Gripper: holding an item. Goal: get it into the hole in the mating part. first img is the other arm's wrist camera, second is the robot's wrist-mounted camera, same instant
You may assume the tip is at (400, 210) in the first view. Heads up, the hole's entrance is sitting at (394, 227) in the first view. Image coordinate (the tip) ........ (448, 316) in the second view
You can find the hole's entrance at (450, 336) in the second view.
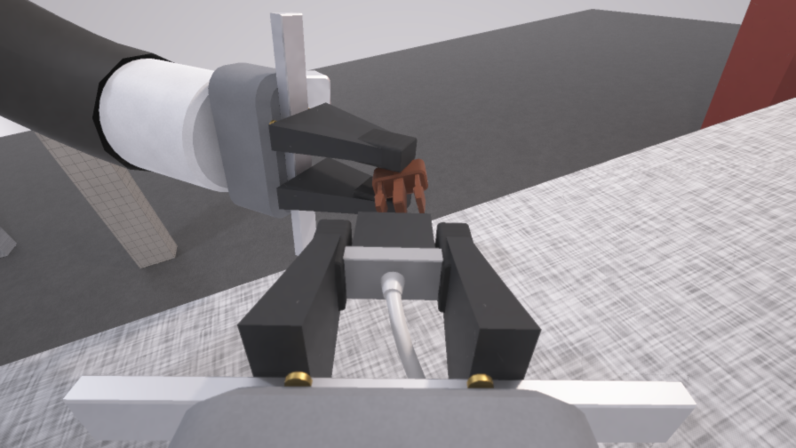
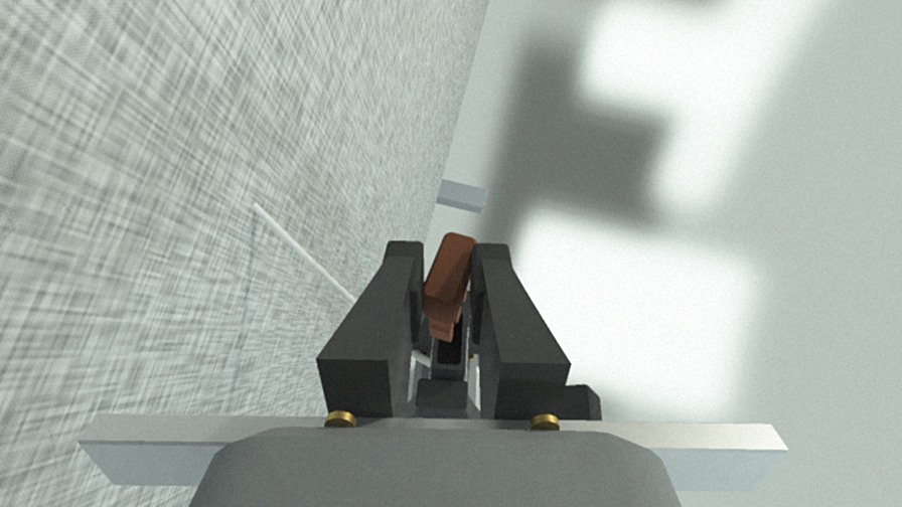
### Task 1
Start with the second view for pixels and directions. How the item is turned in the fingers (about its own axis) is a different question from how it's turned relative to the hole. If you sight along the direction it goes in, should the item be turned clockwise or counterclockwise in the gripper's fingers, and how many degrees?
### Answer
Counterclockwise, 17 degrees
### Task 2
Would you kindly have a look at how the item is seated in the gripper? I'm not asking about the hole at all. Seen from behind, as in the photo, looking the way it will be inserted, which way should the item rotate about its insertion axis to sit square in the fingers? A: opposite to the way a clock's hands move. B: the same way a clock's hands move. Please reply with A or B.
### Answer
A
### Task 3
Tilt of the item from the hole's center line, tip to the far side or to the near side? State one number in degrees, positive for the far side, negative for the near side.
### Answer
0
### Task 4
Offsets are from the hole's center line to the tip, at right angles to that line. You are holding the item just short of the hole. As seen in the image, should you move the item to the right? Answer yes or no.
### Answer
Yes
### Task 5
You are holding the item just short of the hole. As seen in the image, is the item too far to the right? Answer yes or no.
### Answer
No
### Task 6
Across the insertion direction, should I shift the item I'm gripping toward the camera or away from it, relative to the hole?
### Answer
I should shift it toward the camera.
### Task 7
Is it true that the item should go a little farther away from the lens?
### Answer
No
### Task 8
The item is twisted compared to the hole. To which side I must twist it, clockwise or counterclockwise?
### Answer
Counterclockwise
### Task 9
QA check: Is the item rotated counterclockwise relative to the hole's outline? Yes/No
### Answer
No
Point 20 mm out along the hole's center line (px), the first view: (394, 200)
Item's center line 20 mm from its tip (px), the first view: (400, 187)
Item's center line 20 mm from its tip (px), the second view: (449, 290)
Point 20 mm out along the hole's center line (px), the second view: (451, 315)
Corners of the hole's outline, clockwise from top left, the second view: (440, 310), (463, 311), (460, 365), (436, 363)
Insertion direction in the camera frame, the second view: [-0.04, 0.54, 0.84]
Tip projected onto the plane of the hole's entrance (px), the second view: (447, 331)
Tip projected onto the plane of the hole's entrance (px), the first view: (400, 230)
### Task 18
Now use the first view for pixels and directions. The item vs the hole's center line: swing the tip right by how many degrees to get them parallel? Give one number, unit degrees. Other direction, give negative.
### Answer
0
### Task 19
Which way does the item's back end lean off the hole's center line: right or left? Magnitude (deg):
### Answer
0 deg
